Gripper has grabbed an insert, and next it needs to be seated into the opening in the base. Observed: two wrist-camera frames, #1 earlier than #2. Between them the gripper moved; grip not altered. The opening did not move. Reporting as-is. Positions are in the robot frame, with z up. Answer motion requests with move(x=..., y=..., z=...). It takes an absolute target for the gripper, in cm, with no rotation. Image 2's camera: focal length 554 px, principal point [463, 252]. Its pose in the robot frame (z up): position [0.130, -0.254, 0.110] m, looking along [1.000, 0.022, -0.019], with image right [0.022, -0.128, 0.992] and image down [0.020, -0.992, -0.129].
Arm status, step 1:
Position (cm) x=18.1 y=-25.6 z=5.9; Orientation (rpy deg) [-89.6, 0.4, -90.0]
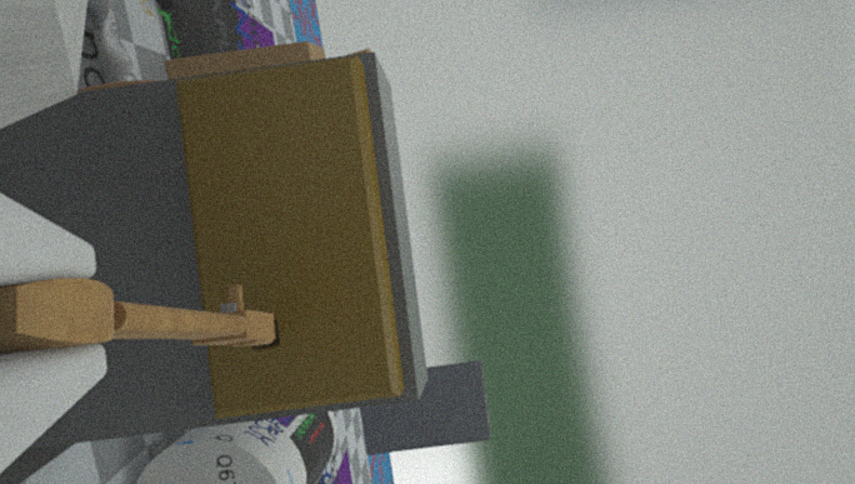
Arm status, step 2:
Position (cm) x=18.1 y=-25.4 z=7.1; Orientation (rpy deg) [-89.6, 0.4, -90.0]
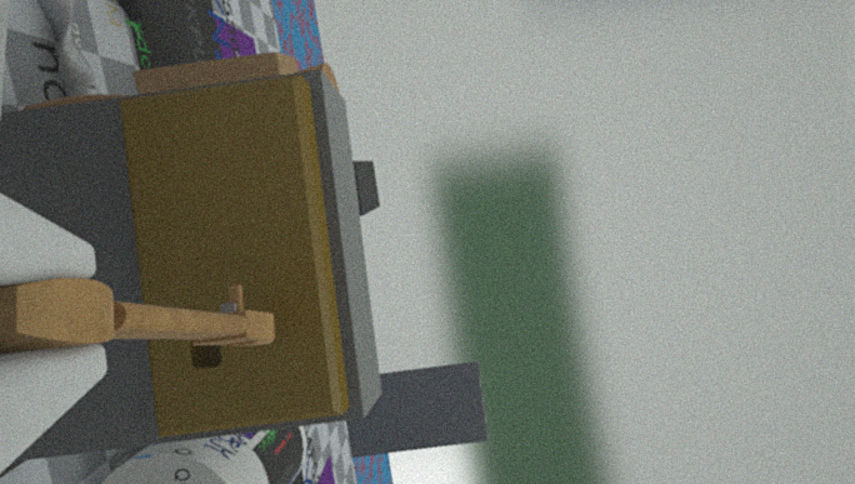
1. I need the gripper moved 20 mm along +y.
move(x=18.1, y=-23.4, z=7.1)
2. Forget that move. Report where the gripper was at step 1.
x=18.1 y=-25.6 z=5.9
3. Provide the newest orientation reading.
[-89.6, 0.4, -90.0]
